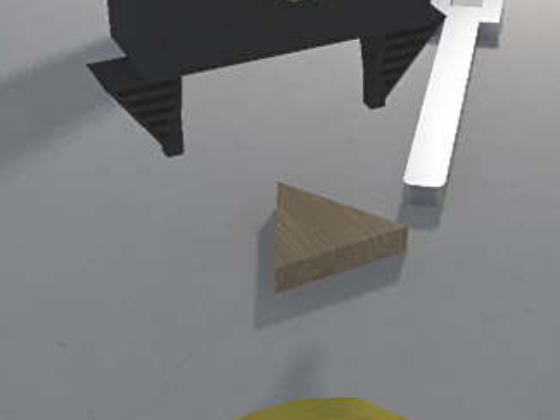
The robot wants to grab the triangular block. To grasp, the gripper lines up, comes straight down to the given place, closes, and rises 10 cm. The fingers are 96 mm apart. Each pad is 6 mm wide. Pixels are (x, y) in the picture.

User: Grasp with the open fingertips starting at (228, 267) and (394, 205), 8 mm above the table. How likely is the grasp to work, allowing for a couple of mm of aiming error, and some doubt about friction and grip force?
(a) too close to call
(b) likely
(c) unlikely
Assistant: a
